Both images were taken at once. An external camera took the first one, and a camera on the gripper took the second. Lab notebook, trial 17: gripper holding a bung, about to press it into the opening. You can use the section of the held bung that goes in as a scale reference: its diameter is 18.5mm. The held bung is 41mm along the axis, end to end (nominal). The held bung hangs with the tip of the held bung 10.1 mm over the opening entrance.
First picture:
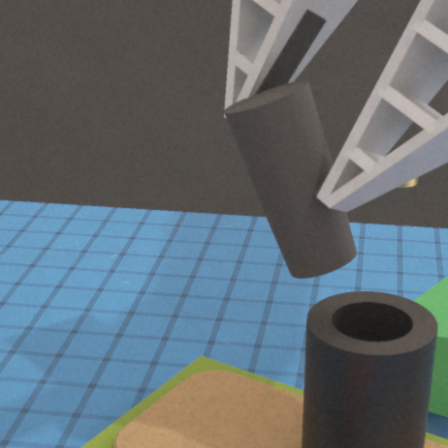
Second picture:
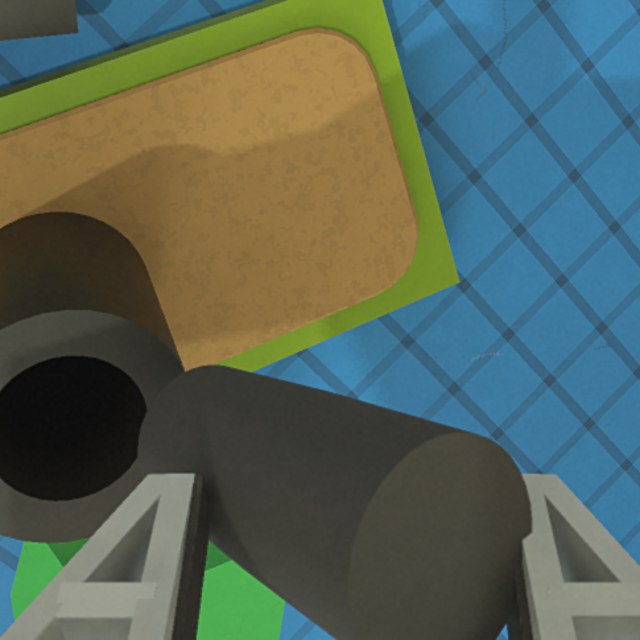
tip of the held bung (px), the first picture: [323, 262]
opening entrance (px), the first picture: [372, 321]
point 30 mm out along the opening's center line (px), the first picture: [381, 199]
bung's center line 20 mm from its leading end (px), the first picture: [296, 183]
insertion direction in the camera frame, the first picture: [-0.02, 0.88, 0.47]
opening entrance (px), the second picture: [68, 429]
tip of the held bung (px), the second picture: [205, 437]
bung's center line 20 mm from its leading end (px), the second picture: [303, 485]
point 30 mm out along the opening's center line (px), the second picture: [83, 587]
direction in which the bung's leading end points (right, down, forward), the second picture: [-0.59, 0.00, 0.80]
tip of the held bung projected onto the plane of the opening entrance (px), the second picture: [191, 397]
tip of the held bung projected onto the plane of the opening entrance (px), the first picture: [321, 300]
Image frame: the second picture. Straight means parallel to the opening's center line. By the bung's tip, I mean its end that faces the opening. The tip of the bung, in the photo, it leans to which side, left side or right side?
left
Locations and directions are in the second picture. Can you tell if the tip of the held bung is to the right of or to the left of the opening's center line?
right
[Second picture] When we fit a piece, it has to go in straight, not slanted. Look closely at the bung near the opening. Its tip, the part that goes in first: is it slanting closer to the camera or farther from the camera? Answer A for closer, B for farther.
B
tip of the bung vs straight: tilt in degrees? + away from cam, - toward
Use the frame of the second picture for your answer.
+8°
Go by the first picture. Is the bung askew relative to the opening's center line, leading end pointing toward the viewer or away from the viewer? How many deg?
toward, 4°
